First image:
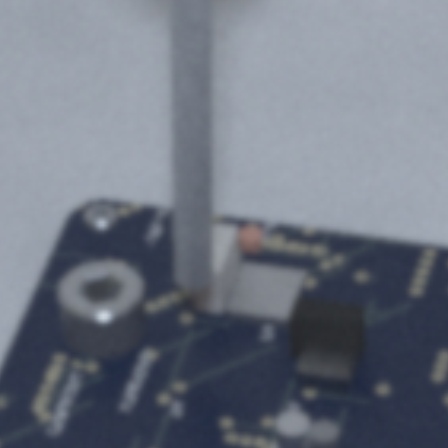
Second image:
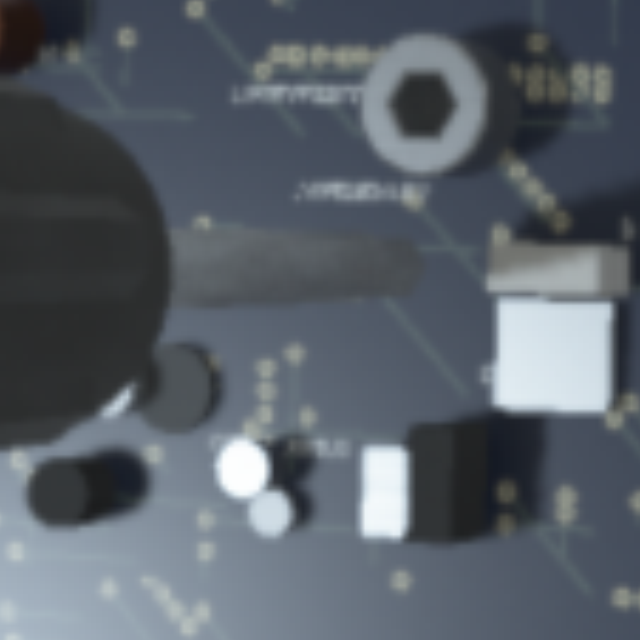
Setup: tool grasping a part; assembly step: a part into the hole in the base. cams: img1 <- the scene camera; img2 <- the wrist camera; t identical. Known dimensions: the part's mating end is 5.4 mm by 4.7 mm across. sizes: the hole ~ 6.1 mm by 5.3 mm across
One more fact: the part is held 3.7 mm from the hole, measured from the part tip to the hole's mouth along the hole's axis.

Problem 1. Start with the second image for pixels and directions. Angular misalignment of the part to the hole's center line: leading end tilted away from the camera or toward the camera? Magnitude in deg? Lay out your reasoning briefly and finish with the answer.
If it were straight, the part would be seen about 24° from end-on
It's seen about 16° from end-on
Its back end leans 24 - 16 = 8° toward the camera, so its leading end points away from the camera
Answer: away, 8 degrees
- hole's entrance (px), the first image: (101, 288)
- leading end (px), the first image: (193, 281)
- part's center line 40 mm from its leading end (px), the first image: (191, 16)
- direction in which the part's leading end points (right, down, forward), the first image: [0.02, 0.77, 0.64]
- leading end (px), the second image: (396, 266)
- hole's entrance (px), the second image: (421, 104)
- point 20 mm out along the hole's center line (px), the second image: (318, 91)
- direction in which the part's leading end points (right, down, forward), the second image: [0.22, 0.00, 0.98]
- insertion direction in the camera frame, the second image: [0.35, 0.01, 0.93]
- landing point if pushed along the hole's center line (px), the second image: (414, 266)
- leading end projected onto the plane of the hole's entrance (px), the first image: (195, 302)
